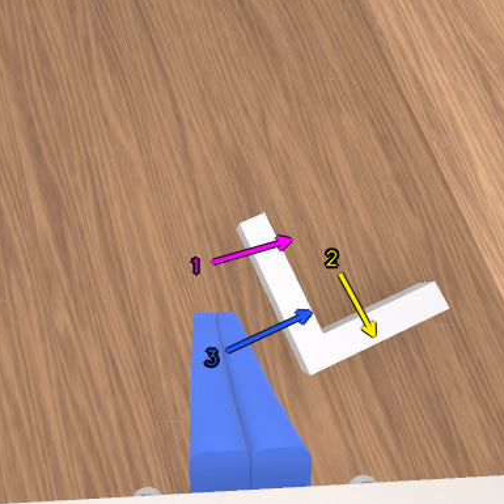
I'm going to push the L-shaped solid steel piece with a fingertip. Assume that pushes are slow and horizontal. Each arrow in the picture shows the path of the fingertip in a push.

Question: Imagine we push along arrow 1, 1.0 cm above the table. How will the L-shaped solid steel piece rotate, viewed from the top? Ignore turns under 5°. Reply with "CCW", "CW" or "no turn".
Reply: CW

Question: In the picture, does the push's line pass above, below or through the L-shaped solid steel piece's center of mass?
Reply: Above it

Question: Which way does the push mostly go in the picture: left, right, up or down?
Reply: right

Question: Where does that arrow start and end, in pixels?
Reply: From [213, 261] to [289, 240]
